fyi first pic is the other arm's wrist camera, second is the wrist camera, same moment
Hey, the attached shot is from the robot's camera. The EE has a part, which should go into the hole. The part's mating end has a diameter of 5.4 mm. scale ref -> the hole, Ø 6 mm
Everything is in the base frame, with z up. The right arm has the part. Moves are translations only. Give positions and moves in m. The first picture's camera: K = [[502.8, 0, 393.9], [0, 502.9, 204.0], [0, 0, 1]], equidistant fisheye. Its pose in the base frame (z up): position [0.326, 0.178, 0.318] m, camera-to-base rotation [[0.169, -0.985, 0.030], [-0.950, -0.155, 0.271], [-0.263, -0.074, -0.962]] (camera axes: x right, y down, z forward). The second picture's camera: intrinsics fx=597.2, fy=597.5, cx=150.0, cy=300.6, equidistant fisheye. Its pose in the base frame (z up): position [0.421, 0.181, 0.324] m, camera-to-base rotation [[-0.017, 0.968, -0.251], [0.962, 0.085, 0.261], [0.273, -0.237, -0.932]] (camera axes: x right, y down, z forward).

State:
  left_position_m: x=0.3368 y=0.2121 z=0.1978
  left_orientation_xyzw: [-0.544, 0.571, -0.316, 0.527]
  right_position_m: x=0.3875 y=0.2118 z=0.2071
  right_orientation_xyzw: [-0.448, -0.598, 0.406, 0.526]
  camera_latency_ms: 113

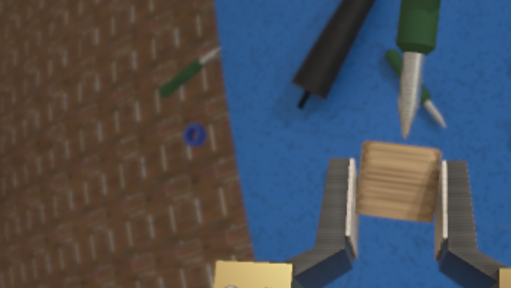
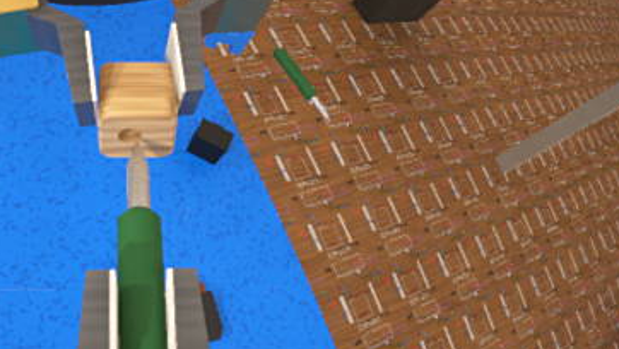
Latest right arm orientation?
[-0.448, -0.598, 0.406, 0.526]

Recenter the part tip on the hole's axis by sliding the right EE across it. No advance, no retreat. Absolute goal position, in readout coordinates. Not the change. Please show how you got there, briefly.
Now at x=0.3875 y=0.2118 z=0.2071
Move by x=0.0001 y=-0.0017 z=-0.0005
x: 0.3875 + 0.0001 = 0.3876
y: 0.2118 - 0.0017 = 0.2101
z: 0.2071 - 0.0005 = 0.2066
So: x=0.3876 y=0.2101 z=0.2066
